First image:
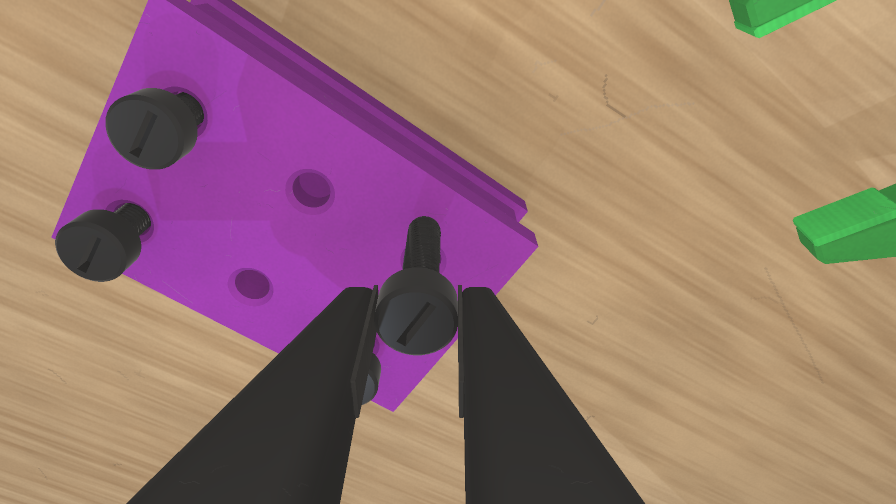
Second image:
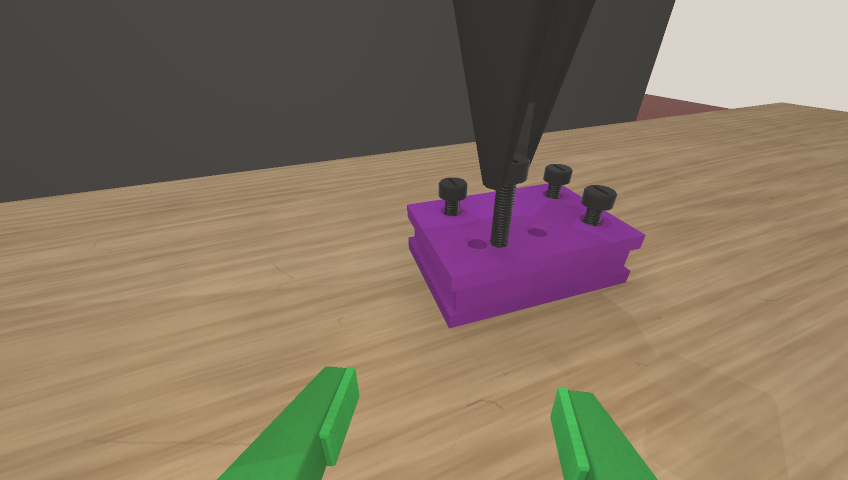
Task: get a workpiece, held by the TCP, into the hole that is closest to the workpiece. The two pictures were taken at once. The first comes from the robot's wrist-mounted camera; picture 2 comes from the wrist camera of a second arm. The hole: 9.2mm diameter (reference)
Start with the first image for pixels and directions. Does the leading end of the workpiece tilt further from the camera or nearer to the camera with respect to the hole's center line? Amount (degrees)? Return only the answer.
0 degrees
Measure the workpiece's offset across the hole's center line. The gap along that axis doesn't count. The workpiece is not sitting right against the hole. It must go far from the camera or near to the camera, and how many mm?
Far from the camera, by 10.7 mm.
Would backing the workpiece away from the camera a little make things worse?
No
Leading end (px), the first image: x=424, y=230
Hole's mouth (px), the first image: x=423, y=261
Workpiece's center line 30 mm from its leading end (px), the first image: x=418, y=297
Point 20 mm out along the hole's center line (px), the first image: x=419, y=304
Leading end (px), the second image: x=498, y=243
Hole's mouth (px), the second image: x=477, y=241
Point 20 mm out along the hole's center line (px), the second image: x=481, y=203
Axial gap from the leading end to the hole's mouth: 3.8 mm
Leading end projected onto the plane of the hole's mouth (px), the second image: x=497, y=250
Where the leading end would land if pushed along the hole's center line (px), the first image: x=425, y=223
